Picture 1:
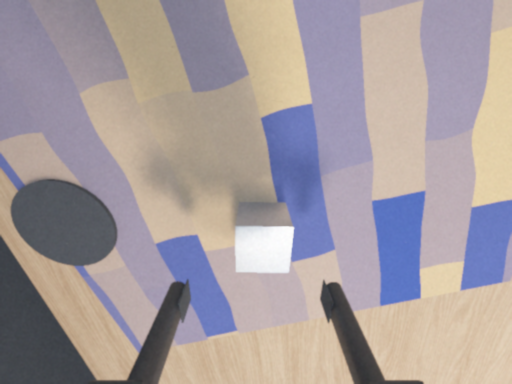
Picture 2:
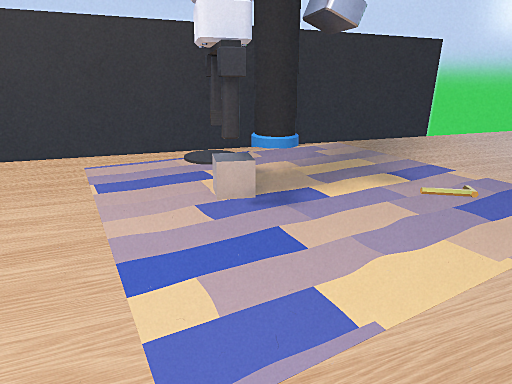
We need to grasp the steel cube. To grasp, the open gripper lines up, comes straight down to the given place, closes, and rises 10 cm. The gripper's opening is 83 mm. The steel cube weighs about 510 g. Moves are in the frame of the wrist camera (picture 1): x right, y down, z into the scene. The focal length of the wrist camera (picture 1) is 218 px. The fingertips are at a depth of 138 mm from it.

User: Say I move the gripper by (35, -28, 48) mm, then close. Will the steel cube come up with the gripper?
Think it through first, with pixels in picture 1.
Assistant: Open fingertips: (247, 231) and (344, 231)
Their height above the table: 12 mm
Way in: a finger hits the steel cube at (245, 260).
Answer: No.
